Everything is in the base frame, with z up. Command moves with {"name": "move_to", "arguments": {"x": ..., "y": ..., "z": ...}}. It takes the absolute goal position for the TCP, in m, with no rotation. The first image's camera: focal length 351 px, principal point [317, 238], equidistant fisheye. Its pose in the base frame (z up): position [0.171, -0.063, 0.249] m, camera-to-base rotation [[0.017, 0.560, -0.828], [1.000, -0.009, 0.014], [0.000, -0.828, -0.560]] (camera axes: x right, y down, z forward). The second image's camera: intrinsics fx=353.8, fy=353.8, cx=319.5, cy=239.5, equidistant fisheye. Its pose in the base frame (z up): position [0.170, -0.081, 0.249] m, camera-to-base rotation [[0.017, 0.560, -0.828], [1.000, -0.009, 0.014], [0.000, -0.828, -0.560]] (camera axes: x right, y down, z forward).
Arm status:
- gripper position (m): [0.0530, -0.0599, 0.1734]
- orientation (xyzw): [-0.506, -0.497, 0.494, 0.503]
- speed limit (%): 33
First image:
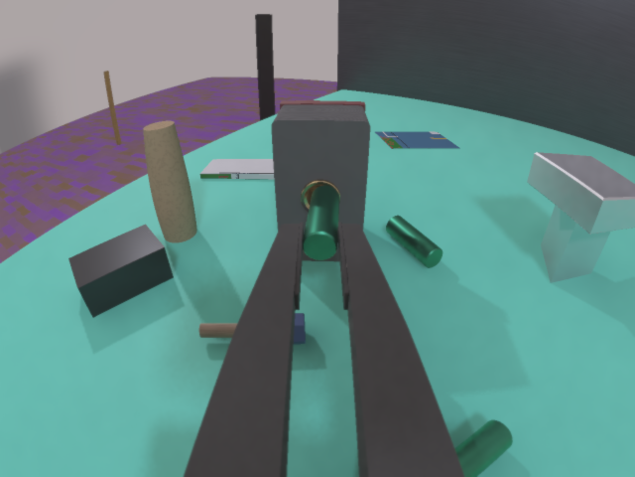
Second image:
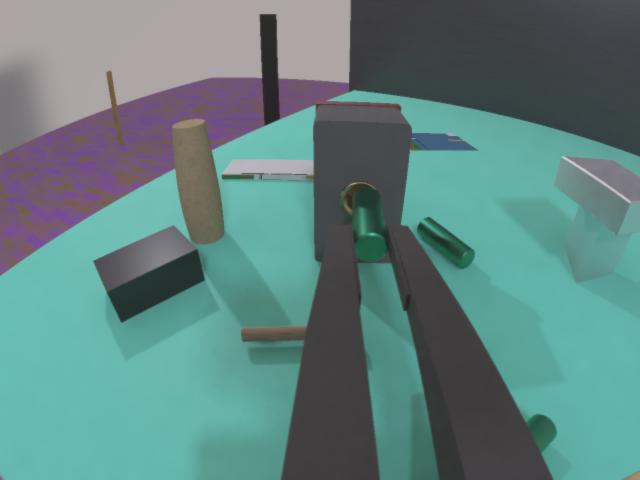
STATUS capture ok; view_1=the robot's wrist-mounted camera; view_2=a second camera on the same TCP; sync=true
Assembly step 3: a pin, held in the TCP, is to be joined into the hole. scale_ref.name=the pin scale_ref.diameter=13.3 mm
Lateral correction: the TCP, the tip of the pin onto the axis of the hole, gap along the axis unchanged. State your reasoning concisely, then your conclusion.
Now at [0.0530, -0.0599, 0.1734]
Move by [-0.0001, -0.0026, -0.0043]
x: 0.0530 - 0.0001 = 0.0529
y: -0.0599 - 0.0026 = -0.0625
z: 0.1734 - 0.0043 = 0.1691
=> {"name": "move_to", "arguments": {"x": 0.0529, "y": -0.0625, "z": 0.1691}}
